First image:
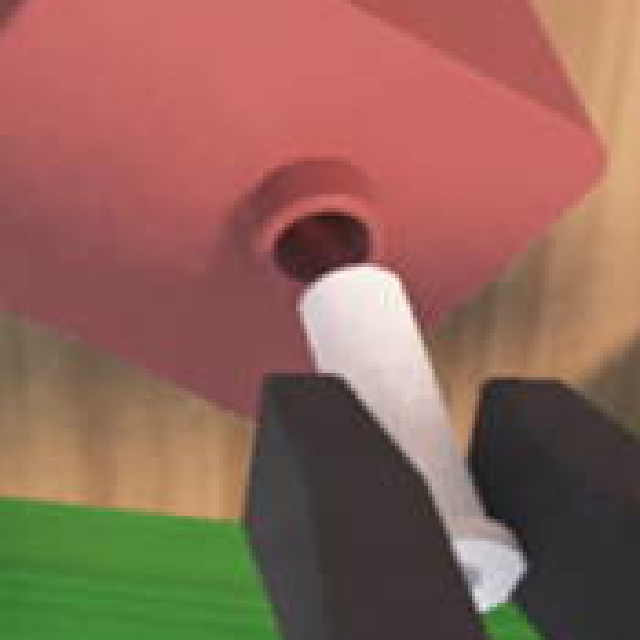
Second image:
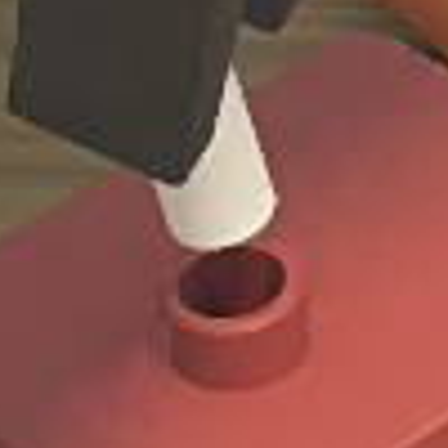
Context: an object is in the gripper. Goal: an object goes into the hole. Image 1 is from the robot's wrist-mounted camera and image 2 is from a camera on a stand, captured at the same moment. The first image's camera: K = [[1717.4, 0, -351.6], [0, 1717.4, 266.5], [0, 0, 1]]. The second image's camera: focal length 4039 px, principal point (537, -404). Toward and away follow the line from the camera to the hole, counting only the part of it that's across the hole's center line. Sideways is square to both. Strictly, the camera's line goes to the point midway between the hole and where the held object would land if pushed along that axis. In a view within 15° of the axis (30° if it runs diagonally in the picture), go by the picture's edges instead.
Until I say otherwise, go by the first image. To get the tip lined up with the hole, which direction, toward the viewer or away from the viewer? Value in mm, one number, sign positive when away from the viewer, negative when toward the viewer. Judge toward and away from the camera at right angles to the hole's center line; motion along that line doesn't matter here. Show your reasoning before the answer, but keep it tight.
The first image: tip at (350, 300), hole at (322, 248)
The second image: tip at (222, 211), hole at (231, 282)
Let g be the gap along the axis, d the offset away from the first image's camera, and s the offset to the right in the first image
s ≈ 1.0 mm
In the first image it looks 4.9 mm out along the axis: 0.66 g + 0.75 d = 4.9
In the second image it looks 0.1 mm across the axis (right is positive): -0.99 d - 0.1 s = 0.1
Solving: g = 7.7 mm, d = -0.2 mm
Answer: 0.2
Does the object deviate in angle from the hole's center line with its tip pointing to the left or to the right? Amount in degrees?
2 degrees left
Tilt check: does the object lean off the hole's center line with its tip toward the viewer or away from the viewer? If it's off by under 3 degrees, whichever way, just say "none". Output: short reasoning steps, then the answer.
Tip at (350, 300)
10 mm back along its center line: (381, 391)
If it were straight, that would be at (373, 381)
The difference has a component of 11.6 px away from the viewer
At about 8.7 px/mm, that's 11.6 / 8.7 = 1.3 mm
Its rear end leans asin(1.3 / 10) = 7° that way, so its tip points toward the viewer
Answer: Toward
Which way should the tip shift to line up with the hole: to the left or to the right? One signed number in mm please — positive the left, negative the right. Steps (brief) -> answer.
Tip at (350, 300), hole at (322, 248)
Gap along the axis ≈ 7.7 mm
Pushed straight in, it lands at (334, 243)
Its miss has a component of 12.6 px to the right
Scale that way ≈ 12.05 px/mm
Offset = 12.6 / 12.05 = 1.0 mm
Answer: 1.0
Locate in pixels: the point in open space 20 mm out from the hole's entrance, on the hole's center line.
(366, 406)
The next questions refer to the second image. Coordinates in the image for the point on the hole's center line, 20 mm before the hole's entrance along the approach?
(199, 71)
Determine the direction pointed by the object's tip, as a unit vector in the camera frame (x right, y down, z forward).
[0.21, 0.83, 0.52]
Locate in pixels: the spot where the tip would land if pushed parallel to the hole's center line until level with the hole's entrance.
(234, 290)
